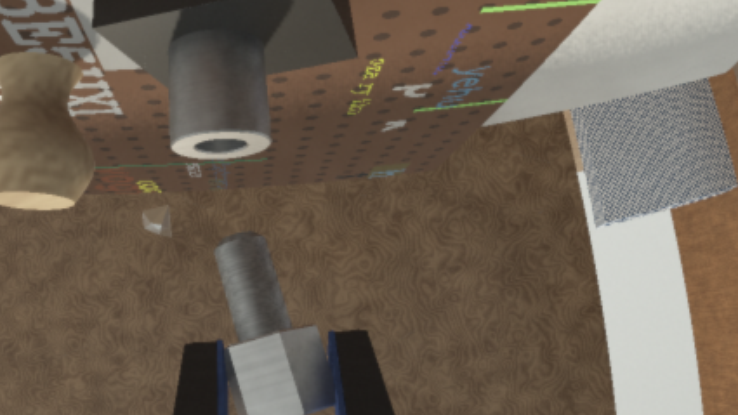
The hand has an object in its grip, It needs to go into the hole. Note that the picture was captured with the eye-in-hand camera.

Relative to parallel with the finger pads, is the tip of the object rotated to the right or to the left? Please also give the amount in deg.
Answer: 12 deg left
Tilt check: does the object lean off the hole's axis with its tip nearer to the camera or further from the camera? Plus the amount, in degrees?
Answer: 7 deg further
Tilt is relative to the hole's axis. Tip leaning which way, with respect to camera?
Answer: Away from the camera.
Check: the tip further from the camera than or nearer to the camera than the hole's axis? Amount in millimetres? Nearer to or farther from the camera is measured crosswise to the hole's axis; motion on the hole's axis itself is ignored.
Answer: 1.0 mm nearer
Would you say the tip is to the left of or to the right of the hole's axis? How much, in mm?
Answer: 2.2 mm right
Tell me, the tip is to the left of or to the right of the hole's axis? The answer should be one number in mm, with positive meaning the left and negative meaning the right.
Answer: -2.2
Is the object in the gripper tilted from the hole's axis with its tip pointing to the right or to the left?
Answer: Left
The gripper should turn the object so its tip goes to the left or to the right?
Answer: So the tip goes to the right.
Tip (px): (237, 237)
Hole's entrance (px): (221, 146)
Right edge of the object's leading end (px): (255, 233)
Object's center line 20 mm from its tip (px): (265, 334)
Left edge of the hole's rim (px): (195, 147)
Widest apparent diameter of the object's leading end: 36 px
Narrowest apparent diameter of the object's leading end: 9 px
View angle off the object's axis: 76 deg
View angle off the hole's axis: 74 deg
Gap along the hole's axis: 19.2 mm
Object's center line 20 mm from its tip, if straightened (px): (244, 338)
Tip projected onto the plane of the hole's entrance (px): (231, 144)
